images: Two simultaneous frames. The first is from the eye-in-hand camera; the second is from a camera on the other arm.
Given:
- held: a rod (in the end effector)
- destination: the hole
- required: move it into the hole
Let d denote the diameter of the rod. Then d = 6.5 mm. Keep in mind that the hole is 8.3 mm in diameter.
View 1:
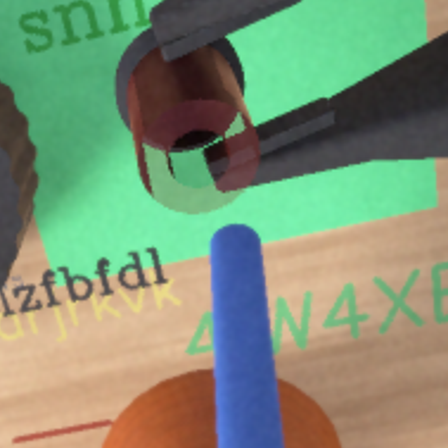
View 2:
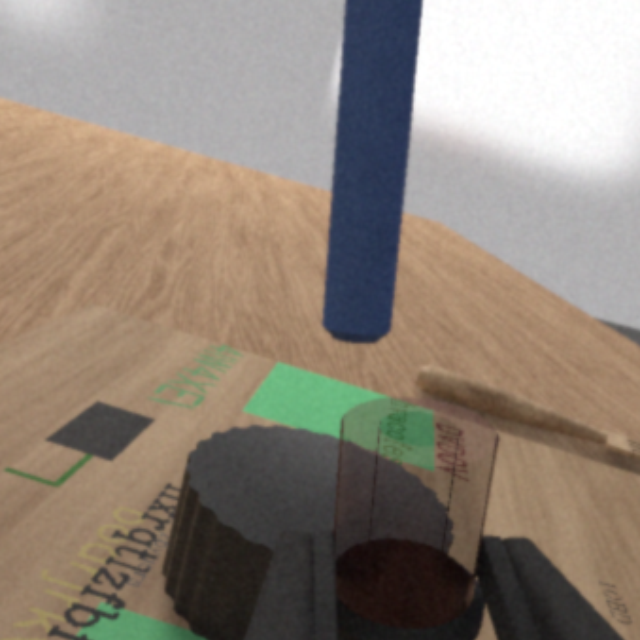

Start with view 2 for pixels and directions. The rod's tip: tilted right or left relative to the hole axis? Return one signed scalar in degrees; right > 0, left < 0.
0
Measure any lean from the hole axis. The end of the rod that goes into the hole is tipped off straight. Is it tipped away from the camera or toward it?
toward
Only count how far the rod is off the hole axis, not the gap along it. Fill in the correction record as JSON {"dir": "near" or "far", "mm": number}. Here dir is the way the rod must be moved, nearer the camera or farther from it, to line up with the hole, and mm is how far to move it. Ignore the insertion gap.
{"dir": "far", "mm": 1.8}
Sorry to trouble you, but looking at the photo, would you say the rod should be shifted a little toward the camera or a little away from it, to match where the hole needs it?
away
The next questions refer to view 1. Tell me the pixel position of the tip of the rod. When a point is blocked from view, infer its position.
[235, 240]
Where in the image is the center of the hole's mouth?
[199, 159]
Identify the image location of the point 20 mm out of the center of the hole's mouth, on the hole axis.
[222, 244]
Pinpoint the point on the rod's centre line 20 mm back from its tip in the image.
[242, 343]
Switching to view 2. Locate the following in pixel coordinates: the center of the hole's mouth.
[419, 428]
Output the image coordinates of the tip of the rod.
[355, 338]
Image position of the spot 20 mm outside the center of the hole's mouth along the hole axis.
[442, 229]
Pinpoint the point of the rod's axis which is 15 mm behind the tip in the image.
[369, 173]
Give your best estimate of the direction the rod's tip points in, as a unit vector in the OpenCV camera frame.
[-0.08, 0.95, 0.29]
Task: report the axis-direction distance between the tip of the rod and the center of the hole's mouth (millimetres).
9.5 mm
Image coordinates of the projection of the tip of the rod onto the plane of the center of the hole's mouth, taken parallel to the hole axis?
[348, 429]
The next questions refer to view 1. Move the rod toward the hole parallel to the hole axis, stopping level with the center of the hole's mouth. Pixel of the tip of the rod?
[223, 201]
